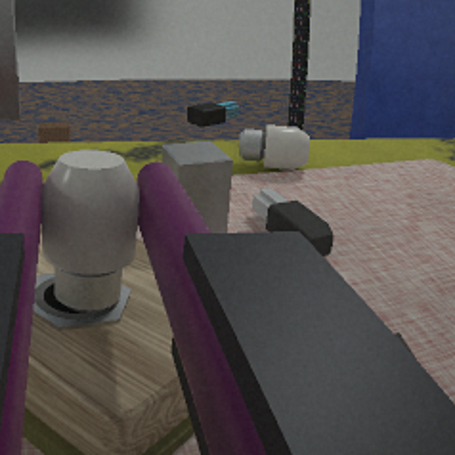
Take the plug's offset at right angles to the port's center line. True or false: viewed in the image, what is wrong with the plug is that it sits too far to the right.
True
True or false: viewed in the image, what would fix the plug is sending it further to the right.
False
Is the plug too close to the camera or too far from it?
Too close
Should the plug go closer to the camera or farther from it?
Farther
